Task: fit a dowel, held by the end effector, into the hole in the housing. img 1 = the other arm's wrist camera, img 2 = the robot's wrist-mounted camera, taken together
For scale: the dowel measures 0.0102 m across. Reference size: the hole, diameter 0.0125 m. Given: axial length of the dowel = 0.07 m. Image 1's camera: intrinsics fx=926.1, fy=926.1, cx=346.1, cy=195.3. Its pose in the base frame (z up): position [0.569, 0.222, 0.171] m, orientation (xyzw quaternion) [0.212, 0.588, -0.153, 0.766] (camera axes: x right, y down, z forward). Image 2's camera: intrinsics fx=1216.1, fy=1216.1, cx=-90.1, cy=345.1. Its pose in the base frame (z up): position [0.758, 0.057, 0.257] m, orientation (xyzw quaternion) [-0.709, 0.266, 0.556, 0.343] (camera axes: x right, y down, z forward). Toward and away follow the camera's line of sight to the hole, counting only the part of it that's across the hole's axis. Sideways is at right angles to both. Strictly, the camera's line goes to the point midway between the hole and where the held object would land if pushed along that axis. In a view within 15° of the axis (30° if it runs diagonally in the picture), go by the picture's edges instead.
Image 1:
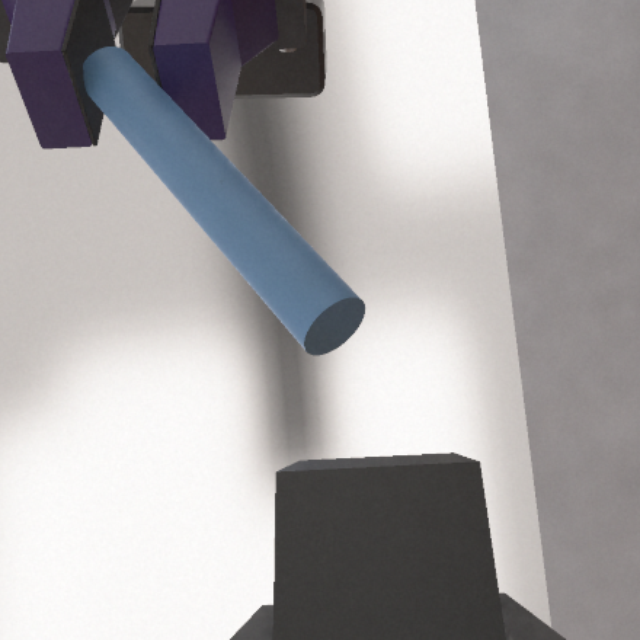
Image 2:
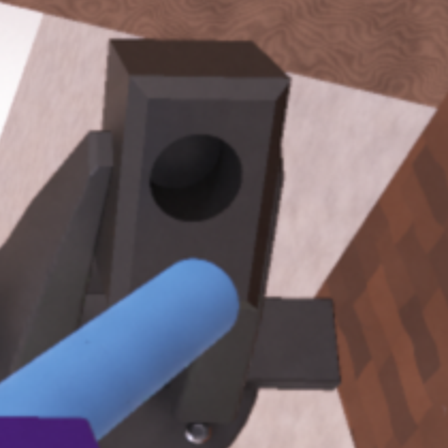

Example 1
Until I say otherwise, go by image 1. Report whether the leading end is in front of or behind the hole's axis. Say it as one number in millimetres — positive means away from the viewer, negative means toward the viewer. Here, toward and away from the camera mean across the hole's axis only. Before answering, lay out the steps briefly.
Image 1: leading end at [335, 326], hole at [371, 525]
Image 2: leading end at [197, 300], hole at [195, 178]
Let g be the gap along the axis, d the offset away from image 1's camera, and s the offset to the right in image 1
s ≈ -3.5 mm
In image 1 it looks 25.6 mm out along the axis: 0.92 g - 0.39 d - 0.01 s = 25.6
In image 2 it looks 12.7 mm out along the axis: 0.36 g - 0.78 d + 0.51 s = 12.7
Solving: g = 24.8 mm, d = -7.1 mm
Final answer: -7.1
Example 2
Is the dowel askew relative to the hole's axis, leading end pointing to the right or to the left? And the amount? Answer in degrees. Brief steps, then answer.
Leading end at [335, 326]
50 mm back along its center line: [160, 131]
If it were straight, that would be at [327, 85]
The difference has a component of 165.7 px to the left
At about 5.92 px/mm, that's 165.7 / 5.92 = 28.0 mm
Its rear end leans asin(28.0 / 50) = 34° that way, so its leading end points to the right
Final answer: Right, 34 degrees
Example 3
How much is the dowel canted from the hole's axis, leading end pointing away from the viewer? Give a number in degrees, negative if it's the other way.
-1
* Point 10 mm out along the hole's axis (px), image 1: [367, 451]
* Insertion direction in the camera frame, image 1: [0.04, 0.73, -0.68]
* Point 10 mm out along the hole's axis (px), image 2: [210, 203]
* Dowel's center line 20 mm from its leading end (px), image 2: [121, 357]
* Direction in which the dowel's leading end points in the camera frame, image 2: [0.58, -0.34, 0.74]
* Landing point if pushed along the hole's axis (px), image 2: [165, 227]
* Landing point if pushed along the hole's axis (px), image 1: [341, 502]
